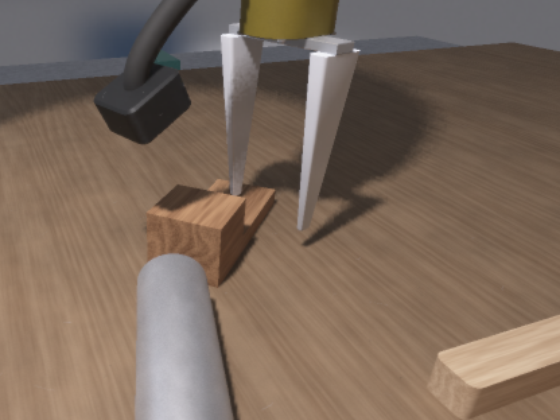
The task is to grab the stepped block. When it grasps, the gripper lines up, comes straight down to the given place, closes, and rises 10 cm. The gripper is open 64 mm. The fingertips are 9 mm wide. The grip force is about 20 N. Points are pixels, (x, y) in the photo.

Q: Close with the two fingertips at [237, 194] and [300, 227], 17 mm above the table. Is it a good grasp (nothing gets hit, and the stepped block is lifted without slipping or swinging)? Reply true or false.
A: false
